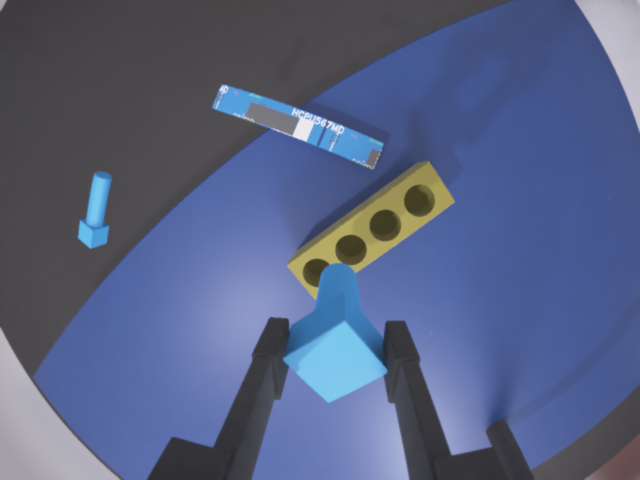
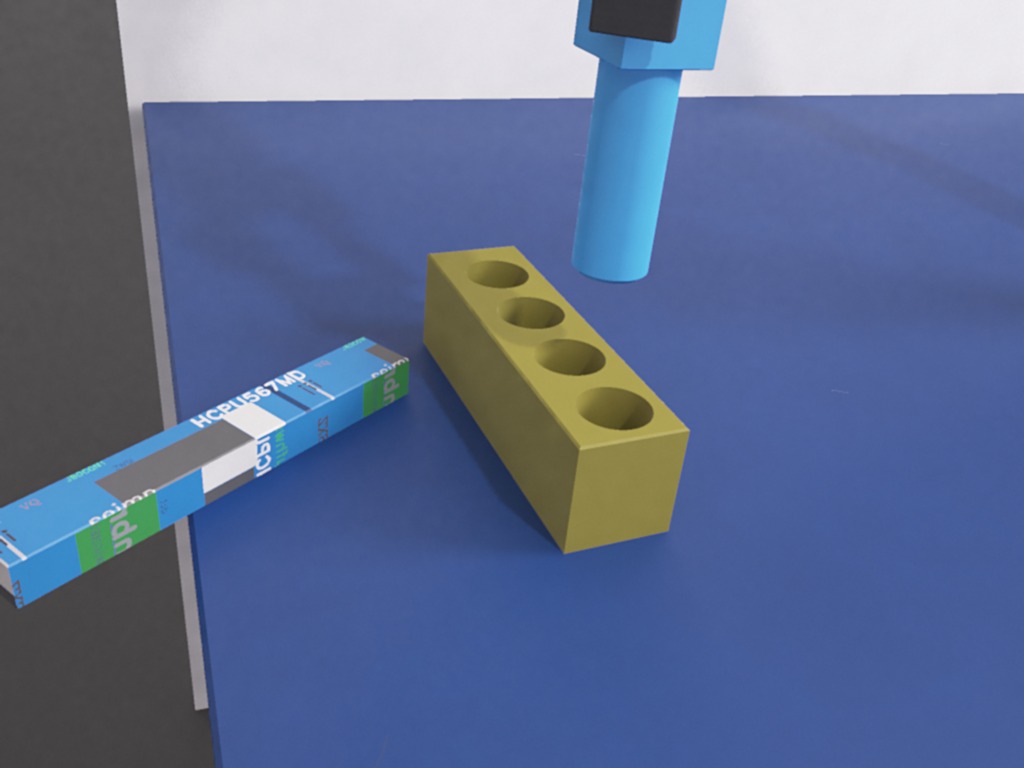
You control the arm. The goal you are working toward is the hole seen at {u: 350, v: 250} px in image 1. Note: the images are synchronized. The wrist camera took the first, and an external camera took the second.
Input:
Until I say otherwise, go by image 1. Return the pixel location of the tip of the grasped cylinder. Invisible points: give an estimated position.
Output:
(338, 279)
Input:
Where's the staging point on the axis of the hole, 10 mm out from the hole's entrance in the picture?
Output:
(350, 253)
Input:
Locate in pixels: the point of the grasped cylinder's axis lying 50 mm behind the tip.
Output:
(337, 308)
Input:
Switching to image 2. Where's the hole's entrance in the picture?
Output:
(569, 356)
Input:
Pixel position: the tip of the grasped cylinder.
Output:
(608, 270)
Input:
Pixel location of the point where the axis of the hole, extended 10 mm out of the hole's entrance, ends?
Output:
(572, 334)
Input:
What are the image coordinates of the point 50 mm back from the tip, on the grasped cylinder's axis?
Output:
(629, 135)
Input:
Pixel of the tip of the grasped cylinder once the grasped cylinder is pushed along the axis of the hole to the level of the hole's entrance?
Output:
(593, 373)
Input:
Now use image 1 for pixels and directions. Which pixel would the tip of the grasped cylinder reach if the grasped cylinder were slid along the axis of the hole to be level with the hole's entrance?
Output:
(340, 261)
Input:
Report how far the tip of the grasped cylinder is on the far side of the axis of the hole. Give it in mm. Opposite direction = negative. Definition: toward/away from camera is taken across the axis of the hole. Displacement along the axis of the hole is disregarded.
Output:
11.8
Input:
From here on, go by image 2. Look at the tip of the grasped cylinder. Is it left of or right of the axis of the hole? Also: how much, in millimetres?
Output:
right, 10.1 mm
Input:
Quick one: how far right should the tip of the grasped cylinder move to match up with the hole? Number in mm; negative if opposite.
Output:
-10.1
